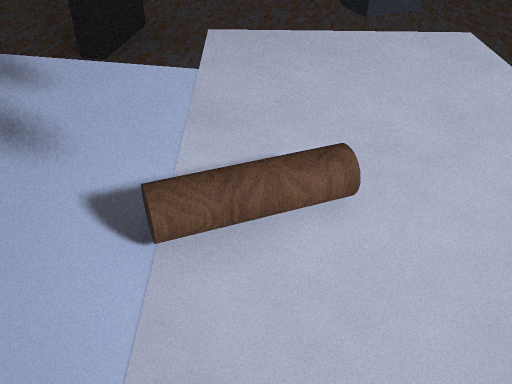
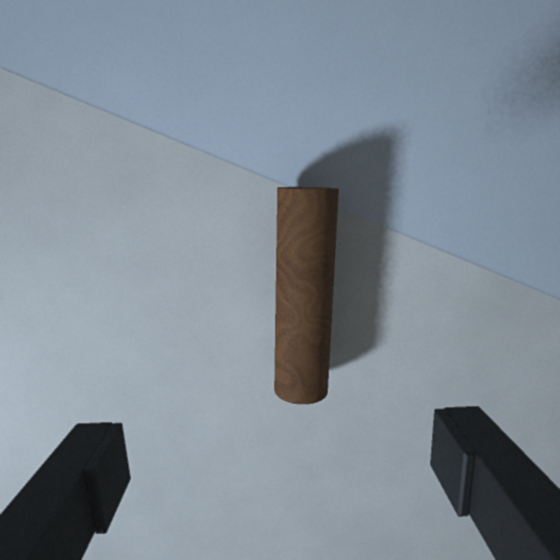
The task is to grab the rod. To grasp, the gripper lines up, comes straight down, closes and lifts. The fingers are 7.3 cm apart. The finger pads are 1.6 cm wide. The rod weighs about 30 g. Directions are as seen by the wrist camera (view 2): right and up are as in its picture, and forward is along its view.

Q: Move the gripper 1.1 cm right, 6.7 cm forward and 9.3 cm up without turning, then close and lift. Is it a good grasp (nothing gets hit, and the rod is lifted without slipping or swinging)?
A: No

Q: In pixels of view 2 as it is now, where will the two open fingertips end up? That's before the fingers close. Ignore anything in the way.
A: (216, 149) and (397, 143)

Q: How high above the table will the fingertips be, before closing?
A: 1.7 cm

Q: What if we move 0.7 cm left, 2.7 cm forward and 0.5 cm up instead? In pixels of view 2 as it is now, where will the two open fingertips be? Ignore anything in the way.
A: (138, 398) and (376, 387)

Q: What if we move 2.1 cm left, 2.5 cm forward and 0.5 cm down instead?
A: (87, 431) and (330, 420)

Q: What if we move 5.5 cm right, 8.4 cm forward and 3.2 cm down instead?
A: (321, 442) and (484, 435)

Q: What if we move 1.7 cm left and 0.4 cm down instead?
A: (56, 465) and (360, 451)
